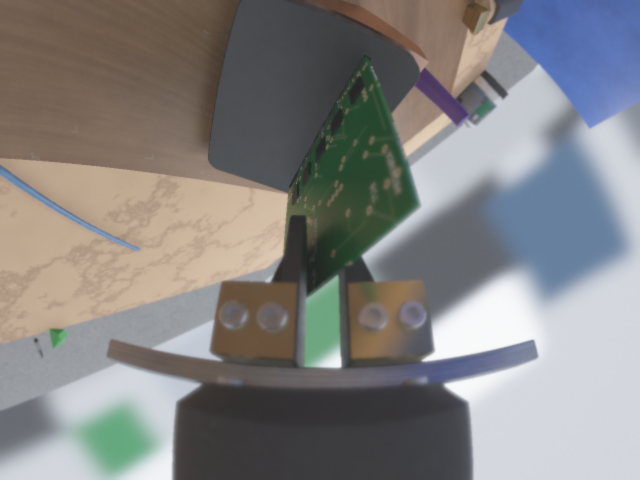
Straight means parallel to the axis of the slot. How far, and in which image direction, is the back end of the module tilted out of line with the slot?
7° to the right
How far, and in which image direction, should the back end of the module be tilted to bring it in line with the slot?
7° to the left
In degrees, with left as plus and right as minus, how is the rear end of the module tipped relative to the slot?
-7°
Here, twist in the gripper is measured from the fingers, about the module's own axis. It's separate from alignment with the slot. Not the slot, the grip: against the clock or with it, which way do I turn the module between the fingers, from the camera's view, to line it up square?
against
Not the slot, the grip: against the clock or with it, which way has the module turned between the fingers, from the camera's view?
with
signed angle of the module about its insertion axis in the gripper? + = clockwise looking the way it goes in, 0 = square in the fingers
+24°
